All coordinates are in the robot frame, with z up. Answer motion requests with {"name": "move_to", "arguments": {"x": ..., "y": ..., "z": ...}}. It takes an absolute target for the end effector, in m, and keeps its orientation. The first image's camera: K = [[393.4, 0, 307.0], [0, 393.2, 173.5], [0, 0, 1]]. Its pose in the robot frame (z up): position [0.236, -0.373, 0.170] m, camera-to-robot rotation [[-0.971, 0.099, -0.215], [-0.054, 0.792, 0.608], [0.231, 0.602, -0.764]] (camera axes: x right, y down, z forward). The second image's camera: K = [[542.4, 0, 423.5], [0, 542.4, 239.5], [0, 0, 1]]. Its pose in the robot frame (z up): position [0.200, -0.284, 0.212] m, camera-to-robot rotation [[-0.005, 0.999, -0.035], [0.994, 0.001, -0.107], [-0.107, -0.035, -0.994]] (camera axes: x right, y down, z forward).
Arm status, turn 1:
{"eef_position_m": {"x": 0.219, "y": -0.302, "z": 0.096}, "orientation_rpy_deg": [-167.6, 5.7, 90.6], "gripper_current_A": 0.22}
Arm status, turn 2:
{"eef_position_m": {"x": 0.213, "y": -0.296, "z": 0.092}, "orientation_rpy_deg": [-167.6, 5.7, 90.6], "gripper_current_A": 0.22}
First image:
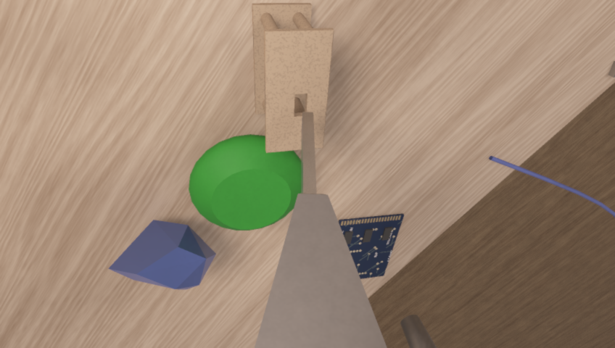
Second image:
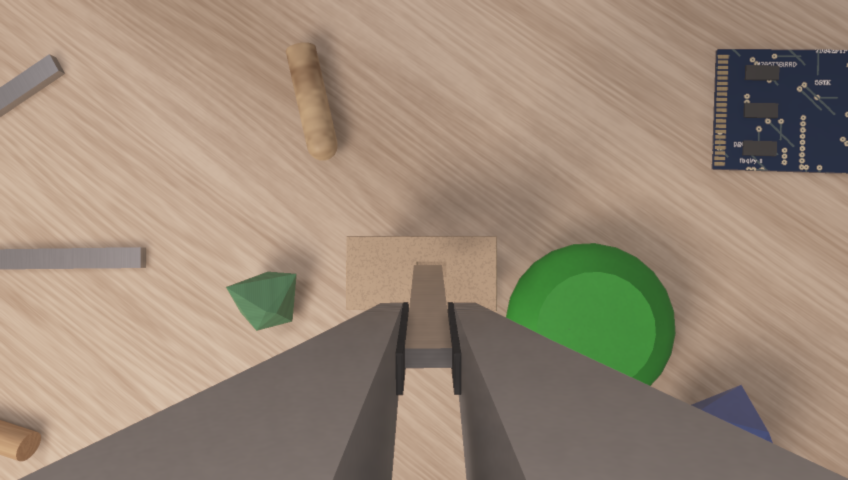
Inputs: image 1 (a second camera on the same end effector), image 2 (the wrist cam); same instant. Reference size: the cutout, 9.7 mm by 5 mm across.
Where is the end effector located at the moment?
{"x": 0.213, "y": -0.296, "z": 0.092}

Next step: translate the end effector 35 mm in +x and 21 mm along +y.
{"name": "move_to", "arguments": {"x": 0.248, "y": -0.275, "z": 0.092}}

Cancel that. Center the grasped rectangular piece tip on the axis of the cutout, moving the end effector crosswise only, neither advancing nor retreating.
{"name": "move_to", "arguments": {"x": 0.213, "y": -0.296, "z": 0.092}}

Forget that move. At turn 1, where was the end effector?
{"x": 0.219, "y": -0.302, "z": 0.096}
